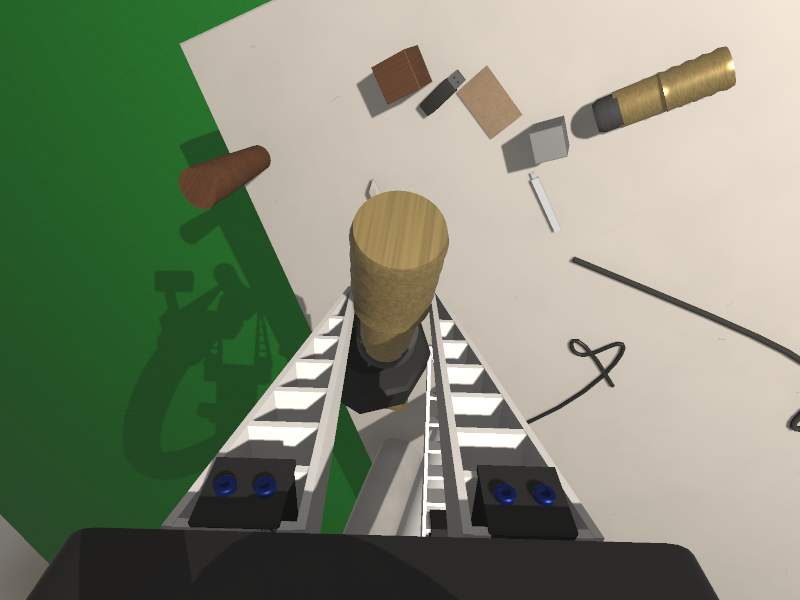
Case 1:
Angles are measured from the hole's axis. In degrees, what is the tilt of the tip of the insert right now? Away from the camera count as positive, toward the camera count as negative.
+4°
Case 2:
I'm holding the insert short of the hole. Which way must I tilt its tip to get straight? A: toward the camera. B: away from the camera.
A
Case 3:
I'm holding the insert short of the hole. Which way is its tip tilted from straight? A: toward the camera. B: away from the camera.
B
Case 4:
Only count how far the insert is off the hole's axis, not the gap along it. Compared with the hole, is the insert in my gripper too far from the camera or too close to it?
It's too close to the camera.
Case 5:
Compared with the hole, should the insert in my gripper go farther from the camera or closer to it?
It should go farther from the camera.
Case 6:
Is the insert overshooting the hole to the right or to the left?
right
